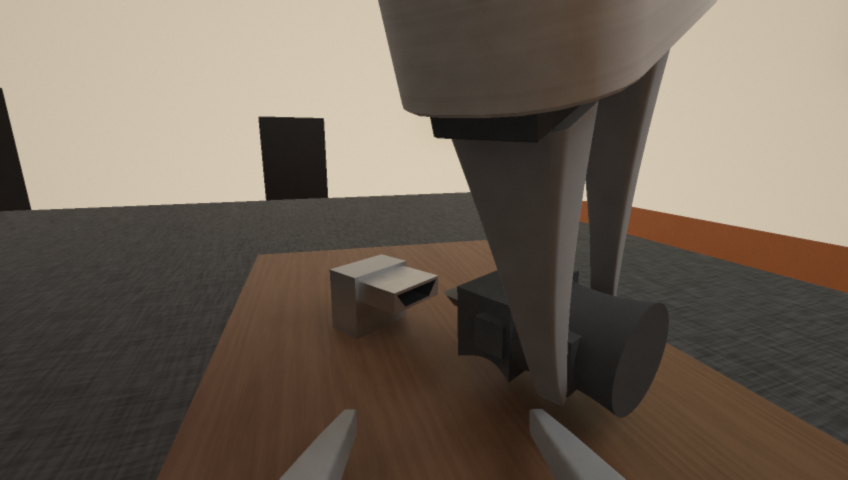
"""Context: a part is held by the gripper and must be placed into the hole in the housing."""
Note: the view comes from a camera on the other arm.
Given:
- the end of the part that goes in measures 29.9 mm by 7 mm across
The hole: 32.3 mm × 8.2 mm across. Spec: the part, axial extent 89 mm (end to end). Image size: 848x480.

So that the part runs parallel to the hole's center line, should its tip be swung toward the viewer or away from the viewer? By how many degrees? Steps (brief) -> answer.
If it were straight, the part would be seen about 59° from end-on
It's seen about 51° from end-on
Its tail end leans 59 - 51 = 8° toward the viewer, so its tip points away from the viewer
Final answer: 8° toward
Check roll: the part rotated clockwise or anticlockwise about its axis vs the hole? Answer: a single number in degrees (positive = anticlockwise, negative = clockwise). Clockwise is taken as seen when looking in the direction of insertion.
3
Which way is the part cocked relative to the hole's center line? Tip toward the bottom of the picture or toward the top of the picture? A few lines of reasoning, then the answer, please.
Tip at (459, 290)
50 mm back along its center line: (545, 322)
If it were straight, that would be at (553, 317)
The difference has a component of 7.0 px toward the bottom of the picture
At about 2.33 px/mm, that's 7.0 / 2.33 = 3.0 mm
Its tail end leans asin(3.0 / 50) = 3° that way, so its tip points toward the top of the picture
Final answer: up
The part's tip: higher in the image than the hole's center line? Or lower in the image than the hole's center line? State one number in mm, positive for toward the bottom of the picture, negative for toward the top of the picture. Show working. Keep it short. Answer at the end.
Tip at (459, 290), hole at (417, 294)
Gap along the axis ≈ 20.6 mm
Pushed straight in, it lands at (428, 281)
Its miss has a component of 15.5 px toward the top of the picture
Scale that way ≈ 1.86 px/mm
Offset = 15.5 / 1.86 = 8.3 mm
Final answer: -8.3
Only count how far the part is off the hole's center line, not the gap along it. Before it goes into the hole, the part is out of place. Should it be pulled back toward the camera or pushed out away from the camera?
Pulled back
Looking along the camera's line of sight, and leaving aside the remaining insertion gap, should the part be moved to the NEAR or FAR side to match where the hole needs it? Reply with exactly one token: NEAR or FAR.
NEAR
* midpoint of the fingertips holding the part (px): (579, 347)
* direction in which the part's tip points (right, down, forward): [-0.67, -0.18, 0.72]
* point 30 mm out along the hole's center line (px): (464, 309)
